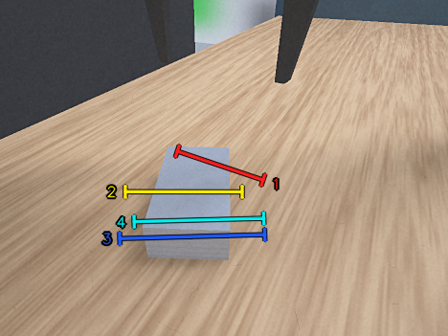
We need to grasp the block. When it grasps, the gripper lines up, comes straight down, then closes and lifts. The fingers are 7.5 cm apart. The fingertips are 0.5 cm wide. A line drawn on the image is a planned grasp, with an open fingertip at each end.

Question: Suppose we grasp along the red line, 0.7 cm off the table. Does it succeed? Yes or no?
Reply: No
